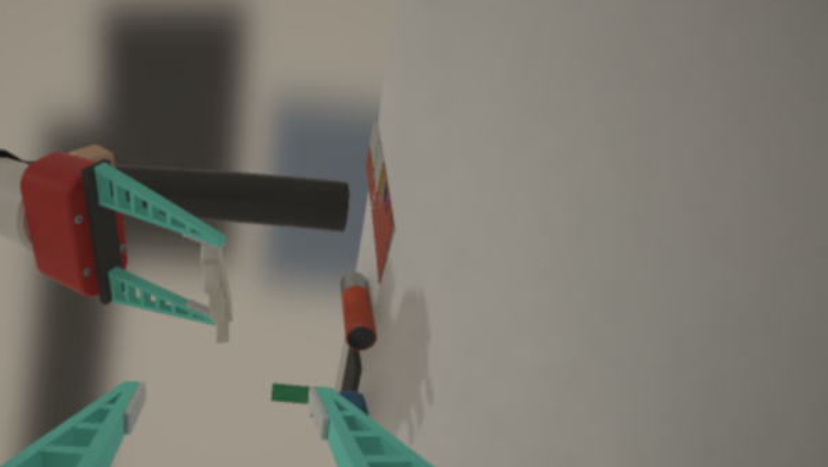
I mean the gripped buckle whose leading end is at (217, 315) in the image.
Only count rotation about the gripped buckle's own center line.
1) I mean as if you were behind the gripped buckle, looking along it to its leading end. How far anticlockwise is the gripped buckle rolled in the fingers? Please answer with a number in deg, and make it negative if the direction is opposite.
-10
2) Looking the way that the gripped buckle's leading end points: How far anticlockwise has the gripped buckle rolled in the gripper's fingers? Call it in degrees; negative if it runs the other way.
-10
